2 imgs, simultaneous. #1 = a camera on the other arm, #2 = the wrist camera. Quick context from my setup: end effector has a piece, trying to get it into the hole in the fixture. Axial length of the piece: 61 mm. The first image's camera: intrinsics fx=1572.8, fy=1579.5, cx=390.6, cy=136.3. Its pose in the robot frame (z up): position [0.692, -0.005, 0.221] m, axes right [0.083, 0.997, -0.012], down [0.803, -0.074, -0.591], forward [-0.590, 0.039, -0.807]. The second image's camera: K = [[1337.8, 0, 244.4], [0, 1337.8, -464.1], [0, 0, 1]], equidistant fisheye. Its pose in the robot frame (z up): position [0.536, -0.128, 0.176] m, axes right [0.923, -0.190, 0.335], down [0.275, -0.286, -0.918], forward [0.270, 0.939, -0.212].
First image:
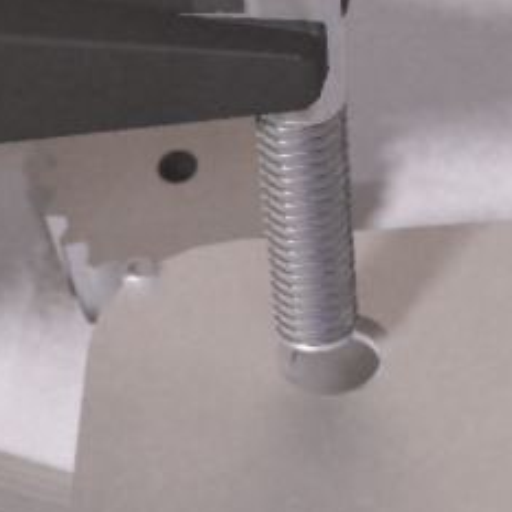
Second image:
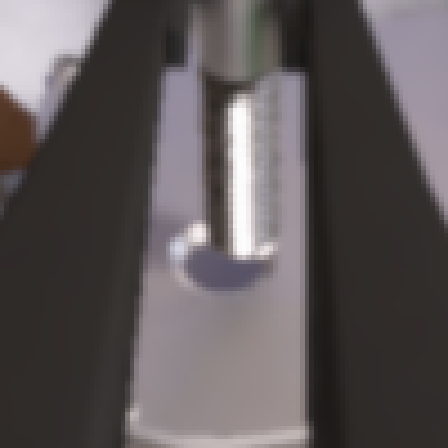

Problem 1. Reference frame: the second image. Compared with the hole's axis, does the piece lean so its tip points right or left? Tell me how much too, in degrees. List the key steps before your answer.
Tip at [242, 234]
30 mm back along its center line: [239, 58]
If it were straight, that would be at [252, 58]
The difference has a component of 13.3 px left
At about 8.69 px/mm, that's 13.3 / 8.69 = 1.5 mm
Its back end leans asin(1.5 / 30) = 3° that way, so its tip points right
Answer: Right, 3 deg

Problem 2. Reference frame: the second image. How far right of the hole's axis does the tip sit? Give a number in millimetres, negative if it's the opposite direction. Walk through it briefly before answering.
Tip at [242, 234], hole at [222, 258]
Gap along the axis ≈ 6.4 mm
Pushed straight in, it lands at [240, 266]
Its miss has a component of 18.6 px right
Scale that way ≈ 7.67 px/mm
Offset = 18.6 / 7.67 = 2.4 mm
Answer: 2.4

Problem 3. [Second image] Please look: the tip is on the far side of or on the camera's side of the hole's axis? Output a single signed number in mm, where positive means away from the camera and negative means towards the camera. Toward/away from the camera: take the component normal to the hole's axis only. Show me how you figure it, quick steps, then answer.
The second image: tip at [242, 234], hole at [222, 258]
The first image: tip at [316, 325], hole at [335, 352]
Let g be the gap along the axis, d the offset away from the second image's camera, and s the offset to the right in the second image
s ≈ 2.4 mm
In the second image it looks 3.3 mm out along the axis: 0.68 g + 0.74 d - 0.01 s = 3.3
In the first image it looks -1.9 mm across the axis (right is positive): 0.97 d - 0.23 s = -1.9
Solving: g = 6.4 mm, d = -1.4 mm
Answer: -1.4

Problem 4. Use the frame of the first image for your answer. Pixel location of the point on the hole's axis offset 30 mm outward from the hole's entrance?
[319, 149]

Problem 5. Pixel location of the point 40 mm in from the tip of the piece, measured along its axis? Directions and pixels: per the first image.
[294, 21]

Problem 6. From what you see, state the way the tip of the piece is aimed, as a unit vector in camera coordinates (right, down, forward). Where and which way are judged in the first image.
[0.03, 0.84, 0.55]

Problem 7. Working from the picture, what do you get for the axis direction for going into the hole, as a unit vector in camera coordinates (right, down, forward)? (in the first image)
[0.04, 0.81, 0.59]

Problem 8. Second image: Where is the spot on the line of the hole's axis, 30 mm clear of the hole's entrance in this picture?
[230, 91]

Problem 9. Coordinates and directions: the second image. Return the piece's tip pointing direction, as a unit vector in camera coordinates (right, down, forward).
[0.01, 0.96, 0.28]

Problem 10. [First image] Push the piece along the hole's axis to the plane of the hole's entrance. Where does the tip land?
[320, 365]

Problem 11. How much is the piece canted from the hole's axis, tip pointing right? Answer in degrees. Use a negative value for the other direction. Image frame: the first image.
-1

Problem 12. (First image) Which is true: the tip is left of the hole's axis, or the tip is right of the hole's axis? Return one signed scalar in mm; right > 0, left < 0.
-1.9

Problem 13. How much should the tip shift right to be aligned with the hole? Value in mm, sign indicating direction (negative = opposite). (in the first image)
1.9

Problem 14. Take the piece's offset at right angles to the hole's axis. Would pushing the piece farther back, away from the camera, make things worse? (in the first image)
No

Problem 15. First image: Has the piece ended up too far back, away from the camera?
No
